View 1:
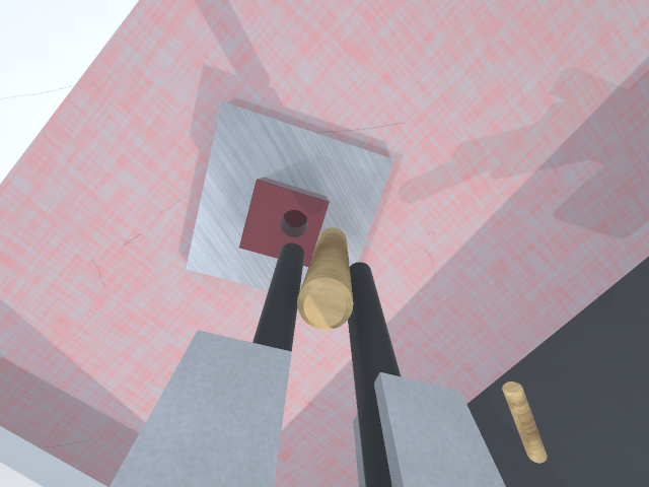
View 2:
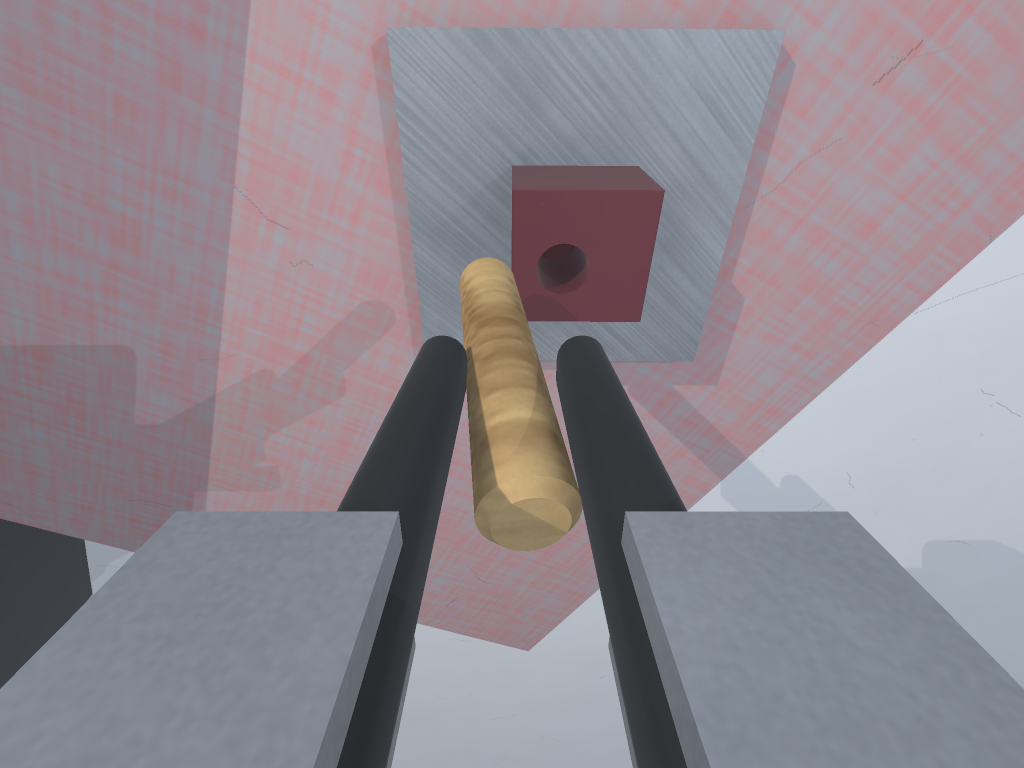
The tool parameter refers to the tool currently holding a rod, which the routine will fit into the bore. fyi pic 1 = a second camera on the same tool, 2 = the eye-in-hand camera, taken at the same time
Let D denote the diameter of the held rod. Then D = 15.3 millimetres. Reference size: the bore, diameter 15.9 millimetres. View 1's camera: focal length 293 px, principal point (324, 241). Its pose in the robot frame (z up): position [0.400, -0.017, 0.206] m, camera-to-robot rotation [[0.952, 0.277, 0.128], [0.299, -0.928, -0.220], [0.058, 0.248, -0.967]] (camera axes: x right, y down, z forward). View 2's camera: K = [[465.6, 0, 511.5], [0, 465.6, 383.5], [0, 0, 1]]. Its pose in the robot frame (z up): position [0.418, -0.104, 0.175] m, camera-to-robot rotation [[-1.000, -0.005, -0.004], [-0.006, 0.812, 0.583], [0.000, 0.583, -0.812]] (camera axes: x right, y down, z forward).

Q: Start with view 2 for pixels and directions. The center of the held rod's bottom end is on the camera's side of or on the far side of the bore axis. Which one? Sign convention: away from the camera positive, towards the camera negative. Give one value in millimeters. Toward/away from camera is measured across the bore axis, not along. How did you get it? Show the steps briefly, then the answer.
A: Tip at (486, 281), bore at (562, 269)
Gap along the axis ≈ 11.0 mm
Pushed straight in, it lands at (488, 266)
Its miss has a component of 8.6 px towards the camera
Scale that way ≈ 3.17 px/mm
Offset = 8.6 / 3.17 = 2.7 mm
Answer: -2.7
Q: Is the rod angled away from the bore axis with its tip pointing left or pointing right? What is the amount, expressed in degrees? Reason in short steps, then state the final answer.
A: Tip at (486, 281)
50 mm back along its center line: (505, 383)
If it were straight, that would be at (475, 385)
The difference has a component of 29.6 px right
At about 5.11 px/mm, that's 29.6 / 5.11 = 5.8 mm
Its back end leans asin(5.8 / 50) = 7° that way, so its tip points left
Answer: left, 7°
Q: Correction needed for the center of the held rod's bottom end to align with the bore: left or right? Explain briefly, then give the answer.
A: Tip at (486, 281), bore at (562, 269)
Gap along the axis ≈ 11.0 mm
Pushed straight in, it lands at (488, 266)
Its miss has a component of 73.8 px left
Scale that way ≈ 3.32 px/mm
Offset = 73.8 / 3.32 = 22.2 mm
Answer: right
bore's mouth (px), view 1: (294, 223)
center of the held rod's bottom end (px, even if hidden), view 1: (332, 240)
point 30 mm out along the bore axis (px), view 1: (291, 235)
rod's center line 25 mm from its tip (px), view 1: (331, 252)
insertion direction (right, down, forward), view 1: [-0.06, -0.25, 0.97]
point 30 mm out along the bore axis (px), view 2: (573, 315)
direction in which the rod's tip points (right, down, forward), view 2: [-0.12, -0.58, 0.81]
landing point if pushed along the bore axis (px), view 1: (331, 236)
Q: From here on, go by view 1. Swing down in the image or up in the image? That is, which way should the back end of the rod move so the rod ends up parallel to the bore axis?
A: down
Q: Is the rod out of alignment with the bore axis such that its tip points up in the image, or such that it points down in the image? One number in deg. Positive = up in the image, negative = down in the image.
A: -2
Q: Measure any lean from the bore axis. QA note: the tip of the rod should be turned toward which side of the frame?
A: Left
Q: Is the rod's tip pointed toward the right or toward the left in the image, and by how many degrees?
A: Toward the right, 6°
